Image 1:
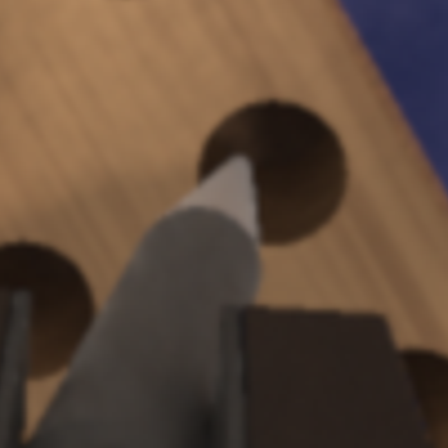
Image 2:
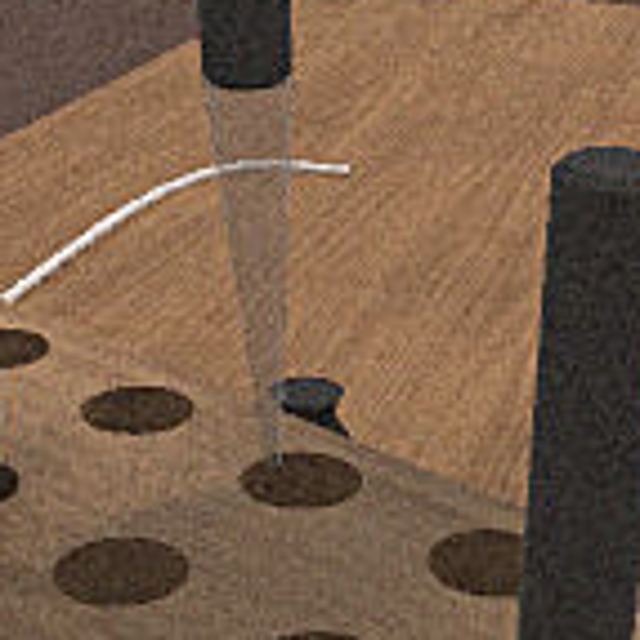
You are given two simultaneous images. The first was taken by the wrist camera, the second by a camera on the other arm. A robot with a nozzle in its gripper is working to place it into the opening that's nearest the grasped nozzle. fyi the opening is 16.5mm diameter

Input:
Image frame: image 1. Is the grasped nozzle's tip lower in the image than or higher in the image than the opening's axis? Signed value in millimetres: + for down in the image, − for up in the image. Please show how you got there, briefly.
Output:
Tip at (239, 166), opening at (272, 173)
Gap along the axis ≈ 2.4 mm
Pushed straight in, it lands at (239, 162)
Its miss has a component of 10.8 px up in the image
Scale that way ≈ 8.96 px/mm
Offset = 10.8 / 8.96 = 1.2 mm
Answer: -1.2
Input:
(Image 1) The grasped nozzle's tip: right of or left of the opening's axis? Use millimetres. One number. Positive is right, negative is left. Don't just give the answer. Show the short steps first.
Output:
Tip at (239, 166), opening at (272, 173)
Gap along the axis ≈ 2.4 mm
Pushed straight in, it lands at (239, 162)
Its miss has a component of 32.9 px left
Scale that way ≈ 9.16 px/mm
Offset = 32.9 / 9.16 = 3.6 mm
Answer: -3.6
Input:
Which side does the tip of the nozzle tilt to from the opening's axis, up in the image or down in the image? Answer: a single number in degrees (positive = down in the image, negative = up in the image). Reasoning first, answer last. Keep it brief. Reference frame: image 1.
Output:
Tip at (239, 166)
50 mm back along its center line: (200, 262)
If it were straight, that would be at (234, 264)
The difference has a component of 0.6 px up in the image
At about 11.29 px/mm, that's 0.6 / 11.29 = 0.1 mm
Its back end leans asin(0.1 / 50) = 0° that way
Answer: 0
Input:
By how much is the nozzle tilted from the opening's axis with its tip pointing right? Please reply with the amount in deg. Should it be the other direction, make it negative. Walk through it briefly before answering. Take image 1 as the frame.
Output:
Tip at (239, 166)
50 mm back along its center line: (200, 262)
If it were straight, that would be at (234, 264)
The difference has a component of 33.8 px left
At about 11.64 px/mm, that's 33.8 / 11.64 = 2.9 mm
Its back end leans asin(2.9 / 50) = 3° that way, so its tip points right
Answer: +3
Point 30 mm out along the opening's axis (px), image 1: (274, 227)
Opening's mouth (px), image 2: (301, 479)
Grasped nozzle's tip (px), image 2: (272, 463)
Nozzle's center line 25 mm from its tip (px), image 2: (262, 291)
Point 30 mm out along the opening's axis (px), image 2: (303, 271)
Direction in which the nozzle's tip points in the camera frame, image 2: [0.02, 0.90, 0.44]
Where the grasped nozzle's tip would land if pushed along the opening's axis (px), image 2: (272, 479)
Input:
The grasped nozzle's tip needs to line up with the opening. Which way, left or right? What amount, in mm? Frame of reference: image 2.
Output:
3.8 mm right
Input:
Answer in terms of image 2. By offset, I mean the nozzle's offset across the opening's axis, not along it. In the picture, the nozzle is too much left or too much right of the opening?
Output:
Too much left
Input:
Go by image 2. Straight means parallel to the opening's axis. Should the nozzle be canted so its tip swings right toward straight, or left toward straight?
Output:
Left
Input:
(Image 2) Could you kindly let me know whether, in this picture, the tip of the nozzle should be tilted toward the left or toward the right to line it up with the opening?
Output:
The tip should be tilted toward the left.
